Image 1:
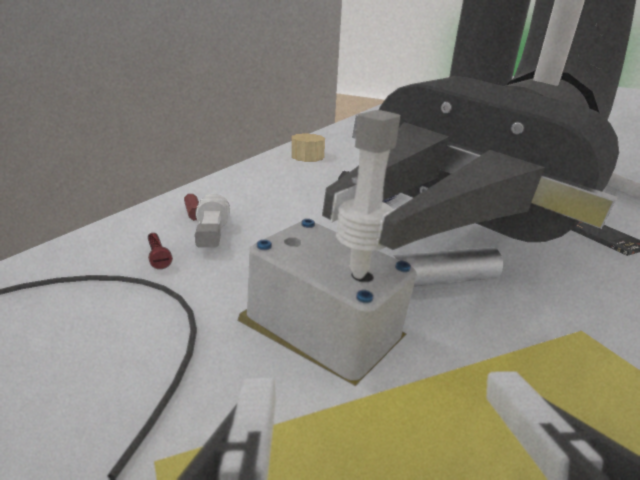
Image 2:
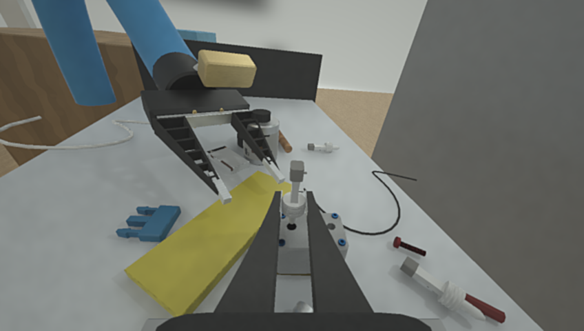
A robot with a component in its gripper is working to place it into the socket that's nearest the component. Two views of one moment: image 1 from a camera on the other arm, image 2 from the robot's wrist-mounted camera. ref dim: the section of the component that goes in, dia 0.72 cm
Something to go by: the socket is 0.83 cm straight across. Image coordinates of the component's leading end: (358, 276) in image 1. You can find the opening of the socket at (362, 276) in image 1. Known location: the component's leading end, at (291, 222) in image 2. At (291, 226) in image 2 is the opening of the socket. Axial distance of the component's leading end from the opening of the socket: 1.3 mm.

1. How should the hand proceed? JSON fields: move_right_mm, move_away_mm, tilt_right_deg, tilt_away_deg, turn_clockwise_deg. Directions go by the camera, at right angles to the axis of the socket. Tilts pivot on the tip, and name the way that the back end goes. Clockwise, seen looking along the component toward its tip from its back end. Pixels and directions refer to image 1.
{"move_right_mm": 1.5, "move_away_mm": 2.5, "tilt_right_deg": 2, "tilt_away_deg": -1, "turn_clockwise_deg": 0}
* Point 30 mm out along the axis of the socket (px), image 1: (375, 202)
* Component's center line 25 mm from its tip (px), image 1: (366, 213)
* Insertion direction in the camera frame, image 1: [-0.11, 0.87, 0.49]
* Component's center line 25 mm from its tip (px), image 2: (293, 200)
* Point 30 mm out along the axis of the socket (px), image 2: (292, 199)
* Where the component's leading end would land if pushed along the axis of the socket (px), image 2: (291, 223)
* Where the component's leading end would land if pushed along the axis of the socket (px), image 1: (357, 278)
